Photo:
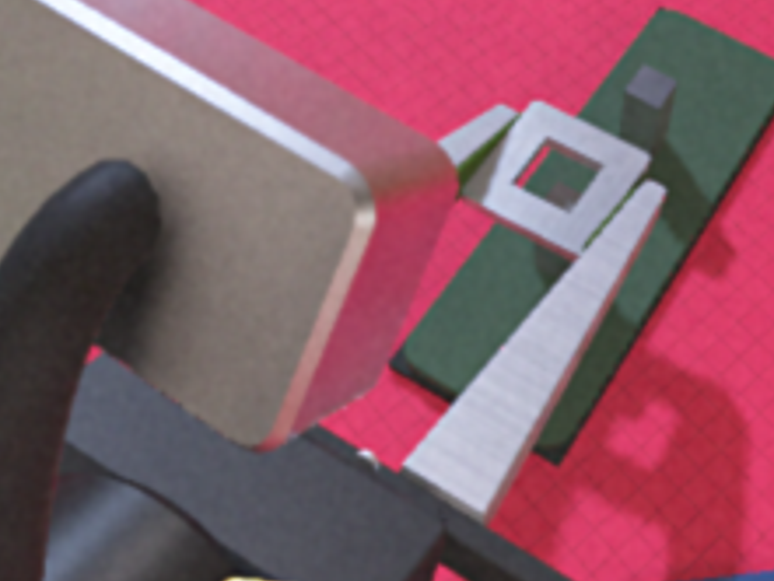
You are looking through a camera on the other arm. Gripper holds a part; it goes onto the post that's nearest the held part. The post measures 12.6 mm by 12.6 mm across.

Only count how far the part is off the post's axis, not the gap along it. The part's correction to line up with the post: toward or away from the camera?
Toward
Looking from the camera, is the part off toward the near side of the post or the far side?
Far side
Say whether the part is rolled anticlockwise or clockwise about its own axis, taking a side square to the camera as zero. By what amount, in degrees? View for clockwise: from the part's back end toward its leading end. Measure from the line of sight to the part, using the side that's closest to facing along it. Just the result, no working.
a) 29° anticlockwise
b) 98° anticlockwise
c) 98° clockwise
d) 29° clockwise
d
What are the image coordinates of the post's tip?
[564, 206]
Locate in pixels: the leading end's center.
[557, 183]
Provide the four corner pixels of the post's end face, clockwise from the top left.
[557, 180], [593, 200], [571, 232], [534, 211]
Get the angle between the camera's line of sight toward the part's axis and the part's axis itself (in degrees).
35
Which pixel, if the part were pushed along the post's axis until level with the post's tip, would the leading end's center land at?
[556, 199]
